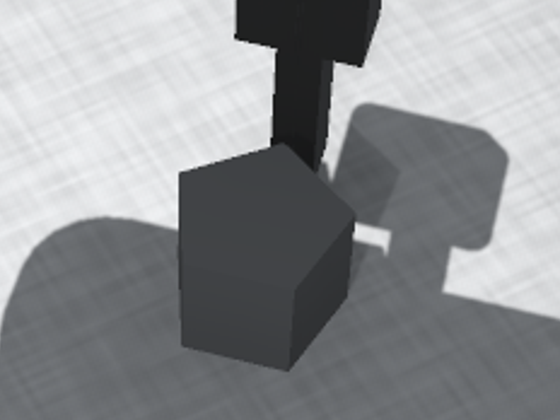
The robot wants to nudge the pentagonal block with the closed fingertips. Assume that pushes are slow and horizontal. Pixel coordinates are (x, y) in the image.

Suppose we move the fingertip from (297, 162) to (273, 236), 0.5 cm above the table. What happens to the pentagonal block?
It slides along with almost no turn.
